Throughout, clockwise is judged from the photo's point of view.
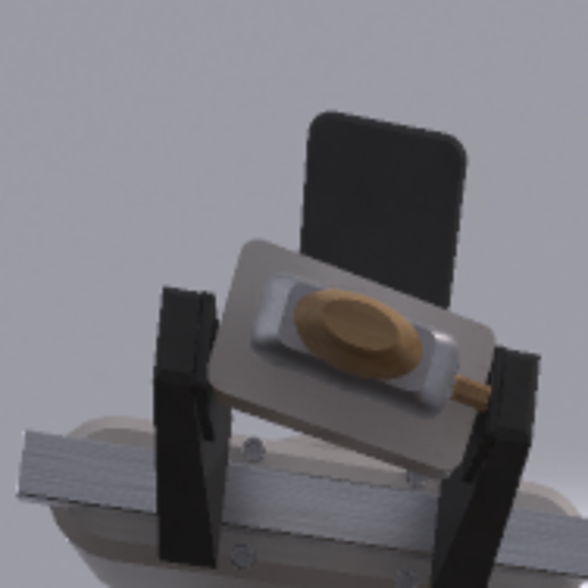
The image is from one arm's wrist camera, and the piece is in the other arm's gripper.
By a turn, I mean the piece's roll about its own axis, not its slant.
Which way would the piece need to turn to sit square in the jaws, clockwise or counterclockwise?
Counterclockwise
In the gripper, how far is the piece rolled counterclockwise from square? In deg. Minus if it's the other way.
-10
